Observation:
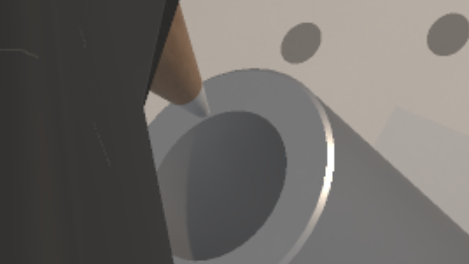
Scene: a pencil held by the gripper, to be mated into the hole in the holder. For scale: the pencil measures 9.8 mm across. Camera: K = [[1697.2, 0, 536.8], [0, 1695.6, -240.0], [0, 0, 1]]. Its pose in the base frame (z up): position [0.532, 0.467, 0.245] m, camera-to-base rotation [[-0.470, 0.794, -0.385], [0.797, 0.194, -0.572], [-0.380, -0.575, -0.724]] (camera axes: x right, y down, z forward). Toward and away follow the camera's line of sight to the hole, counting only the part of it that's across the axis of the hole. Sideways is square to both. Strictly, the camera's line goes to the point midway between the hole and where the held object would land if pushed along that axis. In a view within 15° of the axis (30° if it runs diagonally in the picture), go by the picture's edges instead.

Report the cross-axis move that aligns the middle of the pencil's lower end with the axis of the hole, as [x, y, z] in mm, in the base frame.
[3.3, -2.8, 0.0]
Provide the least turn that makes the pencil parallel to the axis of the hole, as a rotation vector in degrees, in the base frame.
[12, 4, 0]
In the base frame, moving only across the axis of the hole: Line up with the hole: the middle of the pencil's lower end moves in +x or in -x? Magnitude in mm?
+x, 3 mm
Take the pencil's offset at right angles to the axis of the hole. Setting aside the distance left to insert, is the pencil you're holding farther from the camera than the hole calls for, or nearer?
Nearer
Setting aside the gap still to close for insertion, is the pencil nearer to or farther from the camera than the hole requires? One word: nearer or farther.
nearer
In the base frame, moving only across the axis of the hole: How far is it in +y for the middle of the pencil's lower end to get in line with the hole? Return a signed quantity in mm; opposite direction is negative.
-3
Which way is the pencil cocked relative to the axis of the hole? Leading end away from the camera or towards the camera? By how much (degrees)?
away, 11°
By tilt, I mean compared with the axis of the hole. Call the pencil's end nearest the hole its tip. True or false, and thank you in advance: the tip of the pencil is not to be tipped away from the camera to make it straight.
True
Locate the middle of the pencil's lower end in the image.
(203, 112)
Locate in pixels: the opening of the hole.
(216, 183)
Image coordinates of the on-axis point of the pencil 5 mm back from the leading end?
(181, 85)
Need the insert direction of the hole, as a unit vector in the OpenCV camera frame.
[0.38, 0.58, 0.72]
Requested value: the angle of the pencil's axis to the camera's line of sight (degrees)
32°
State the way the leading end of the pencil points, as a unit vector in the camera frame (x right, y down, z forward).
[0.17, 0.58, 0.80]
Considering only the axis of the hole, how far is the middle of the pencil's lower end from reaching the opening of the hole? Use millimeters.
9 mm
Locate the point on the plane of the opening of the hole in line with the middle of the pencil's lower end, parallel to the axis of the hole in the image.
(261, 160)
